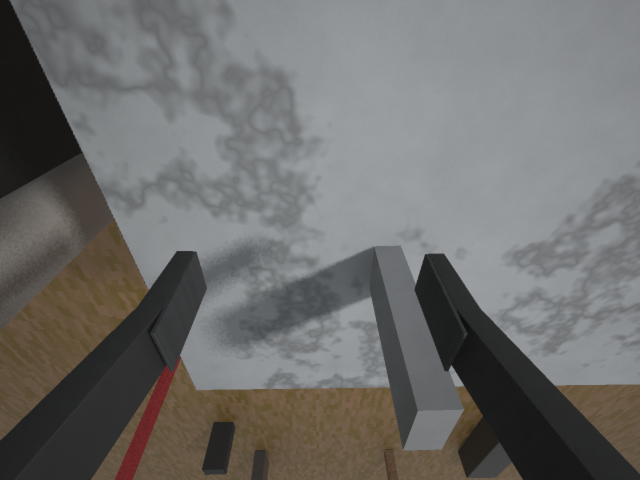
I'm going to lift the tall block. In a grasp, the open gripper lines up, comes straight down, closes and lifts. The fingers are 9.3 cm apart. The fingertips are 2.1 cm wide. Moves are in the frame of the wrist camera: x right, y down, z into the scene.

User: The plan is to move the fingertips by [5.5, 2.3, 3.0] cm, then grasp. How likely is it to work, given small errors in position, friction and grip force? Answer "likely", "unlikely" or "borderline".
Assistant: borderline

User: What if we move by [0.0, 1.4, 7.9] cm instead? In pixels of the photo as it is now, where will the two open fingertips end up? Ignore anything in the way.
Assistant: [247, 279] and [381, 280]

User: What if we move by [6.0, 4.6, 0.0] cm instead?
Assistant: [343, 379] and [557, 379]

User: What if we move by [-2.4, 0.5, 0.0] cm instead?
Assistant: [146, 282] and [364, 284]

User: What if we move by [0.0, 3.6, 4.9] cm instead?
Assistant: [235, 322] and [391, 322]

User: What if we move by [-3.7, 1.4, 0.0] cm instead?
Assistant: [114, 303] and [333, 304]

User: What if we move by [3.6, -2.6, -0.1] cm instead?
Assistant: [286, 209] and [503, 212]
